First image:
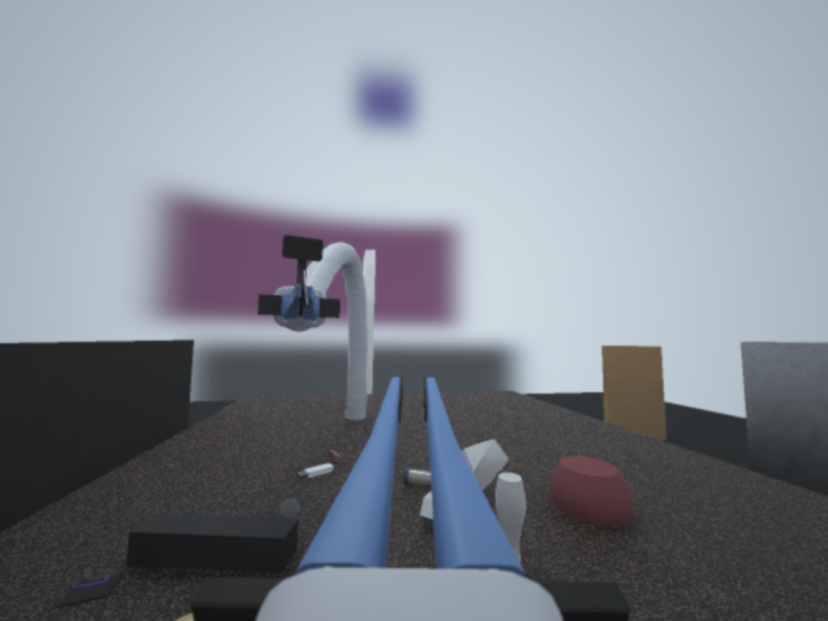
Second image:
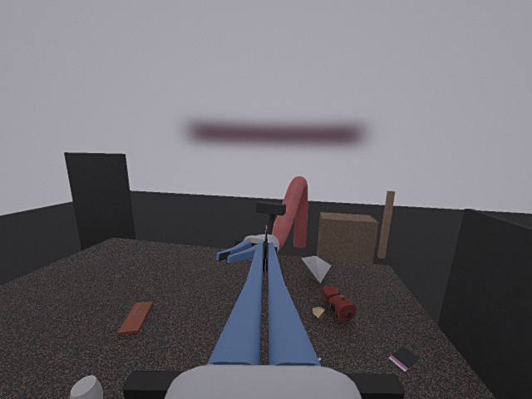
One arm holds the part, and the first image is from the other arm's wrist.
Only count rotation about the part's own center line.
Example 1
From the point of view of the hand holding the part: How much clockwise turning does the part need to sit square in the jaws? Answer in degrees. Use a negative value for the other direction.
-7
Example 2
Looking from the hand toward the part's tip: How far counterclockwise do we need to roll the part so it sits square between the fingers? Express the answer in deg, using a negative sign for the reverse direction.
7
